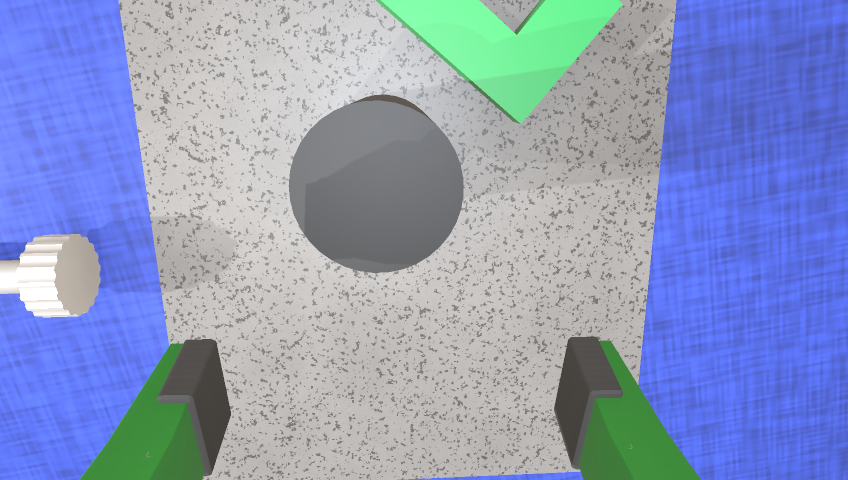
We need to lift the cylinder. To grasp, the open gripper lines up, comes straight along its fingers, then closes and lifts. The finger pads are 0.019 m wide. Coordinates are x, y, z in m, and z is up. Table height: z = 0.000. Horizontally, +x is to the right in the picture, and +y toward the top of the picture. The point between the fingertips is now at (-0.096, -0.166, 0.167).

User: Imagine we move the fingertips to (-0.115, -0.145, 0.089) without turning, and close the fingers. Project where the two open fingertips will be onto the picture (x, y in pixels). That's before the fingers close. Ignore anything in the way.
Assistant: (229, 207) and (444, 208)

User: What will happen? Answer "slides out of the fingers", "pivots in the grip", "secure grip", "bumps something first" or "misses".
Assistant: bumps something first

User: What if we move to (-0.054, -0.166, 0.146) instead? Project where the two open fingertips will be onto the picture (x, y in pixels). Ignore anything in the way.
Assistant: (421, 332) and (701, 330)

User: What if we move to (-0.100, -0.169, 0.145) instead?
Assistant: (235, 346) and (520, 344)
